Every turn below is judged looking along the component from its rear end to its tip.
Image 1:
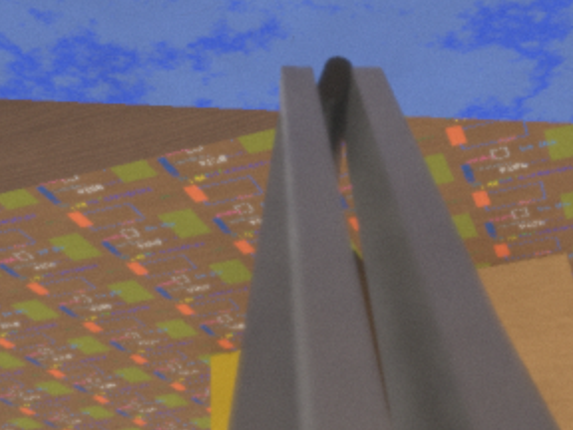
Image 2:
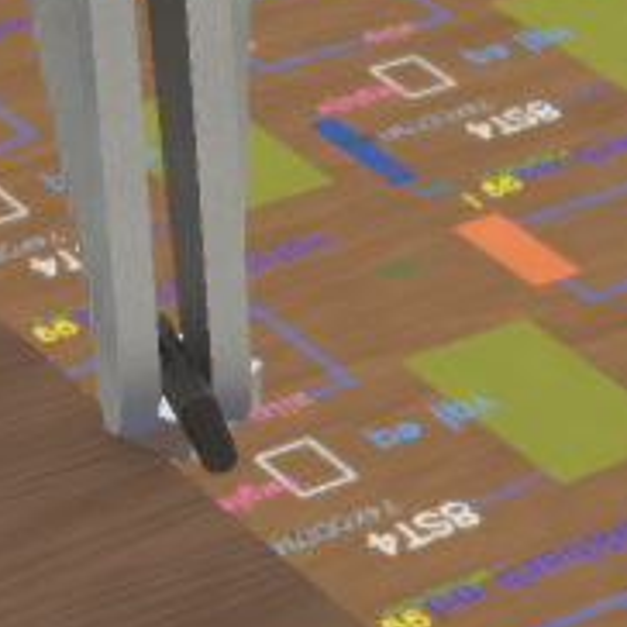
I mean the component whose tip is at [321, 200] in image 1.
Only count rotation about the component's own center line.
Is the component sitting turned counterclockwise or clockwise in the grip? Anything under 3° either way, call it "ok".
Clockwise
